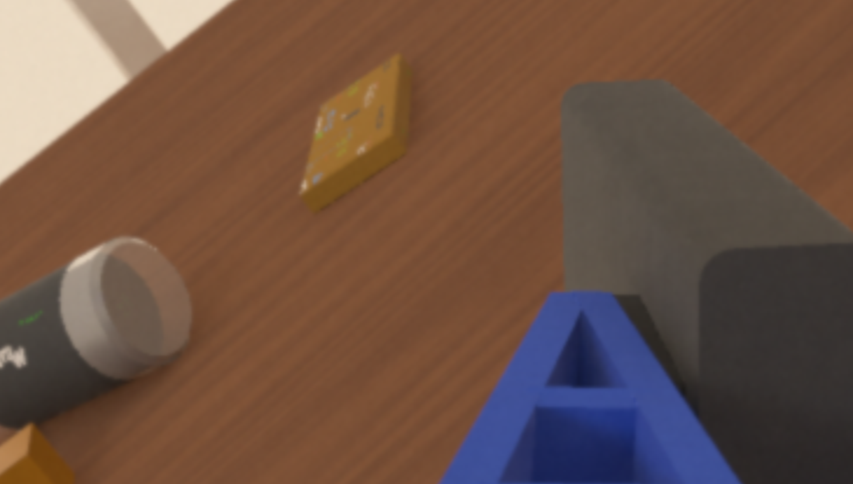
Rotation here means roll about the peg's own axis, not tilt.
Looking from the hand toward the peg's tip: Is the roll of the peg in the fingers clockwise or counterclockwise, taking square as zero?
Counterclockwise

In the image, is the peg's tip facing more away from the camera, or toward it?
Away
